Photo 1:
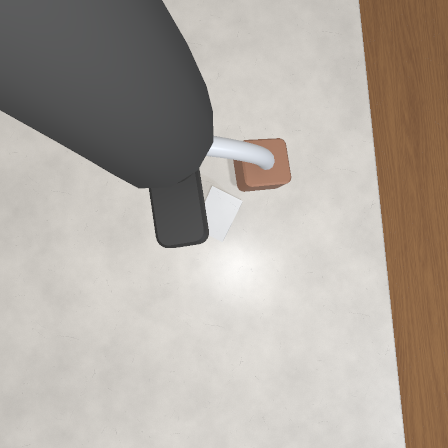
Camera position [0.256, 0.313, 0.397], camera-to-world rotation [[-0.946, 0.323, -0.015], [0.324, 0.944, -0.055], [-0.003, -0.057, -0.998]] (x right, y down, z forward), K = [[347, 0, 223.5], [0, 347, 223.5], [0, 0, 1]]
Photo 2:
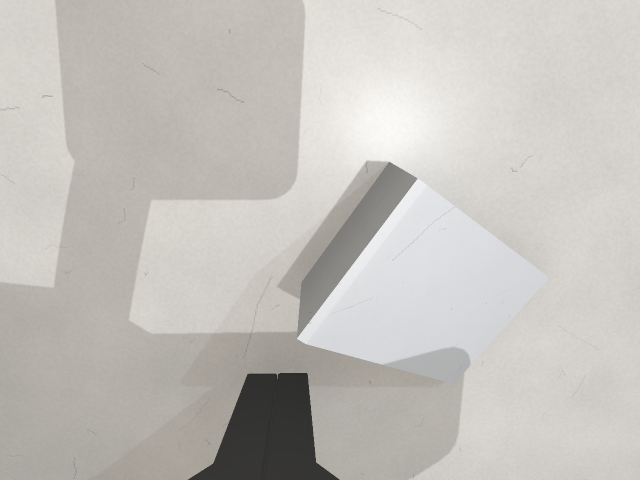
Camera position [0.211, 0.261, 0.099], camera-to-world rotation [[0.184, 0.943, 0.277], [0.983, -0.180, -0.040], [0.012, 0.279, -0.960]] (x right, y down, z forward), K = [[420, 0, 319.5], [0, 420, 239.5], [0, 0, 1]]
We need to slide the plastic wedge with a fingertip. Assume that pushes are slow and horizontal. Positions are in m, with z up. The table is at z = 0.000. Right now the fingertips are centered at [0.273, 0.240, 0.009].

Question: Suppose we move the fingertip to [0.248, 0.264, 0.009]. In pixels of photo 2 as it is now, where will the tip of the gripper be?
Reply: [357, 281]

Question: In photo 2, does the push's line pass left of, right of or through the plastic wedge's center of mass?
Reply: Left of it

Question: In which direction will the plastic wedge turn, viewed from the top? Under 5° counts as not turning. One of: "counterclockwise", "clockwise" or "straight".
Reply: clockwise

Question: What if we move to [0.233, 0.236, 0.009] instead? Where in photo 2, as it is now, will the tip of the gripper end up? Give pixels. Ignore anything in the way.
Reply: [225, 239]
